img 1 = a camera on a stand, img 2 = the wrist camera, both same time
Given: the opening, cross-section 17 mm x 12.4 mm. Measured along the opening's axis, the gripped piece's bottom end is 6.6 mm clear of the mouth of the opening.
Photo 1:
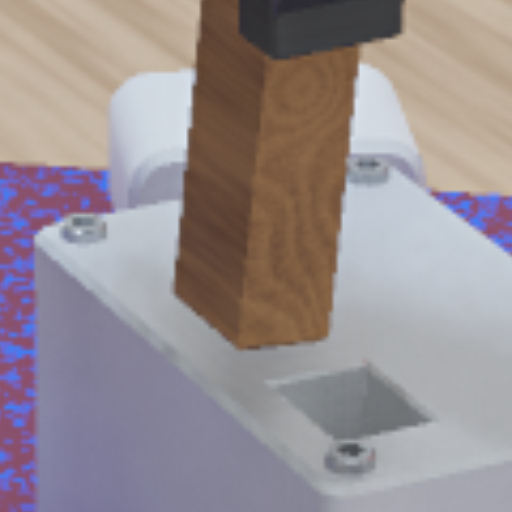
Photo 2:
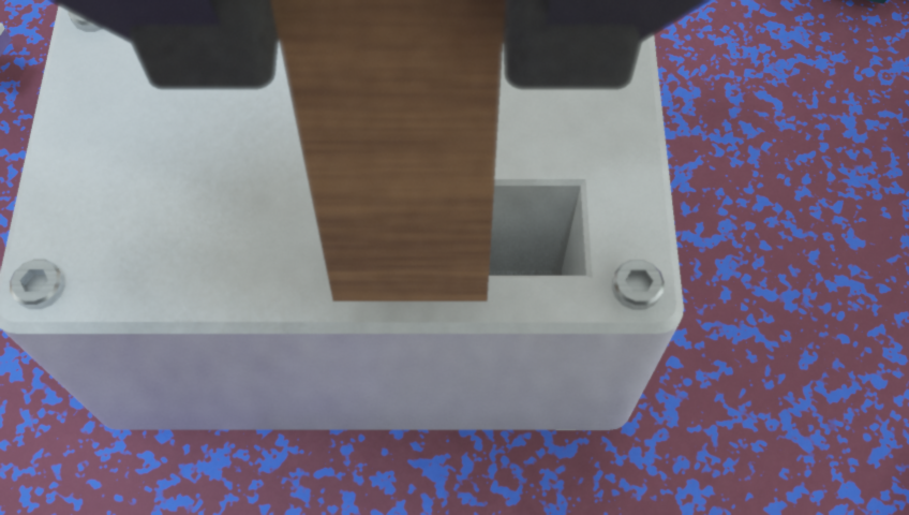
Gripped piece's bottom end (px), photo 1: [249, 321]
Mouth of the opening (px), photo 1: [352, 400]
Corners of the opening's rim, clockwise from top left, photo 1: [272, 382], [364, 362], [434, 419], [340, 440]
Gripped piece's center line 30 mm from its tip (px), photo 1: [274, 84]
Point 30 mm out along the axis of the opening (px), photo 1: [356, 166]
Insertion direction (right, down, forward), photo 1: [0.01, 0.92, 0.39]
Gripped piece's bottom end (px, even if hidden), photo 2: [411, 258]
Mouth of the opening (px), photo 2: [514, 227]
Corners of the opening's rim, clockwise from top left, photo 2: [444, 183], [581, 183], [587, 273], [444, 273]
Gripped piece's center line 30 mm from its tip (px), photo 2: [399, 77]
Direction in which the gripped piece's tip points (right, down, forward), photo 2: [0.00, 0.52, 0.85]
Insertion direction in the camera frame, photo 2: [0.00, 0.44, 0.90]
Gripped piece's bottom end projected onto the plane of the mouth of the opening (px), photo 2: [413, 282]
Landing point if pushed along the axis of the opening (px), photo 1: [249, 372]
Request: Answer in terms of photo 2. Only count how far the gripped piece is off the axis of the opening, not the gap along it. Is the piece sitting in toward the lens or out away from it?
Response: in
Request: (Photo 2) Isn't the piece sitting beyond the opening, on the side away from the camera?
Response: No
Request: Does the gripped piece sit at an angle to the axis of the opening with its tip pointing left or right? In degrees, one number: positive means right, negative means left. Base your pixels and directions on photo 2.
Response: 0.1
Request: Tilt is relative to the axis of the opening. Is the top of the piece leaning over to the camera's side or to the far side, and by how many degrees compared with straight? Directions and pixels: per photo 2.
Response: To the far side, 5.6 degrees.
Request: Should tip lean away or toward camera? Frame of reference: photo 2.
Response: away
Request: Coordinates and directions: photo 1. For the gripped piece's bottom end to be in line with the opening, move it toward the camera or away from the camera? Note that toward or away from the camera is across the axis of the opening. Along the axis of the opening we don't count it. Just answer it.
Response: Toward
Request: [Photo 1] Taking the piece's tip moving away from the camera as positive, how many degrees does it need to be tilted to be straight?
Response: 2.6°
